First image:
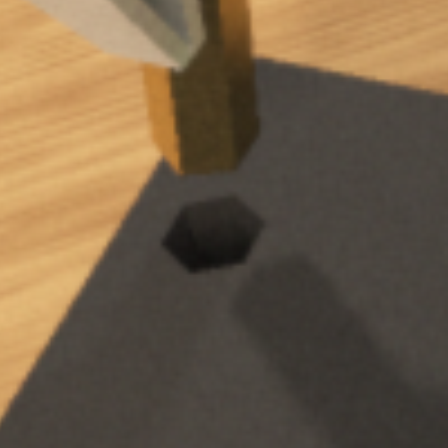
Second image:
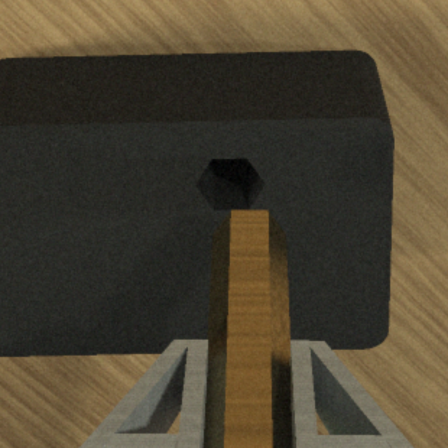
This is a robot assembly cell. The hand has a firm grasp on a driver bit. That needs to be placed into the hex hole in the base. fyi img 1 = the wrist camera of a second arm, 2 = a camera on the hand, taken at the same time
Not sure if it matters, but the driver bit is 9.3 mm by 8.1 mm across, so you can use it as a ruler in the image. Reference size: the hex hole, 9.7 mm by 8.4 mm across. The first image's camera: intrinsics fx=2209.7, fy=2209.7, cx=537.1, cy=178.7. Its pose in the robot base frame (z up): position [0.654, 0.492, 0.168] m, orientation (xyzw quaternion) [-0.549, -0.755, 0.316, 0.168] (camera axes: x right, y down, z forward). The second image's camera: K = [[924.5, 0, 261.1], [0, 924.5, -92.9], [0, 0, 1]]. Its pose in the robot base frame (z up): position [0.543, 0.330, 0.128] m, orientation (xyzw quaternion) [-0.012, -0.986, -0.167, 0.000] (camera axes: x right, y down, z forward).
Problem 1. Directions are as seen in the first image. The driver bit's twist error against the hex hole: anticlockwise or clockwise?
The twist error is clockwise.

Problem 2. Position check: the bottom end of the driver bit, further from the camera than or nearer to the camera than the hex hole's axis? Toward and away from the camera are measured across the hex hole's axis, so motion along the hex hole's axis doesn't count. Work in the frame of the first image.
Further
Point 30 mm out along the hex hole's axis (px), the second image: [222, 357]
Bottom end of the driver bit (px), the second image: [249, 230]

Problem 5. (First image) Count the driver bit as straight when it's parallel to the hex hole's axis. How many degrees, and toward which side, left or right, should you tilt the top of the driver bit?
7 degrees, left

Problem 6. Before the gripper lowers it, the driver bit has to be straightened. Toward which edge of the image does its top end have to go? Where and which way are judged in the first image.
Left
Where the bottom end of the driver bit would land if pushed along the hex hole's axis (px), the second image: [250, 185]
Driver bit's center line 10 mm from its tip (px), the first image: [198, 65]
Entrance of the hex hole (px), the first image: [213, 233]
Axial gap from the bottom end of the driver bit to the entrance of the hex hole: 9.4 mm

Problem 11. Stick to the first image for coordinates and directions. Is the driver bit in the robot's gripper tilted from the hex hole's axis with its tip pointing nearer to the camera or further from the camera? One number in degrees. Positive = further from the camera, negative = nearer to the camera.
+5

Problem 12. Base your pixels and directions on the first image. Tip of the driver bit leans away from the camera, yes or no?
Yes
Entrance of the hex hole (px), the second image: [230, 184]
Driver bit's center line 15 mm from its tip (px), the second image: [248, 332]
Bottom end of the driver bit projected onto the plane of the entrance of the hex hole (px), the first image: [227, 211]
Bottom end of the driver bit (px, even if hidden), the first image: [206, 142]
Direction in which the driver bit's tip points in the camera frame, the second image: [-0.01, -0.47, 0.89]

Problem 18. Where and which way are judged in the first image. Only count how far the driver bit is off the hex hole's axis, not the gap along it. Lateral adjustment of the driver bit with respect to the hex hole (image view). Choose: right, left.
Left

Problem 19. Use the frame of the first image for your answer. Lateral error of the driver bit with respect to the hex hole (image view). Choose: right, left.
Right
